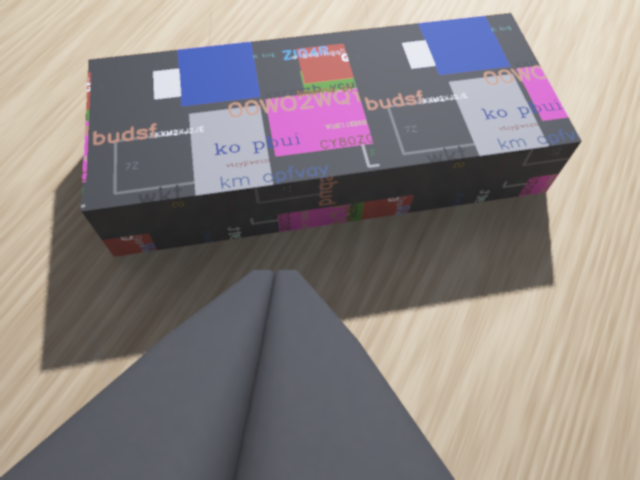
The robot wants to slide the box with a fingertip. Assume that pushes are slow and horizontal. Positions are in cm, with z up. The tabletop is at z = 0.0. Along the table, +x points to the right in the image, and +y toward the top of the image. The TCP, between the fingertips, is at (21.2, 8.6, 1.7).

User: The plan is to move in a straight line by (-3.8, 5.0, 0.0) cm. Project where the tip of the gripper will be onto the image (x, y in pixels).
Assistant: (167, 146)

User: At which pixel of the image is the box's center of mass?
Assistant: (323, 127)

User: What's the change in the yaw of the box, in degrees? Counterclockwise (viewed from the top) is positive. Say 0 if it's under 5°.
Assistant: -20

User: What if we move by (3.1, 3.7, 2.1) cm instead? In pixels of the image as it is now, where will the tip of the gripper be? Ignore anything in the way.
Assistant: (385, 138)

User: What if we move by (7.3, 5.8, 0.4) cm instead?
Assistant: (497, 124)

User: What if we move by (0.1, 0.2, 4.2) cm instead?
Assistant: (269, 198)
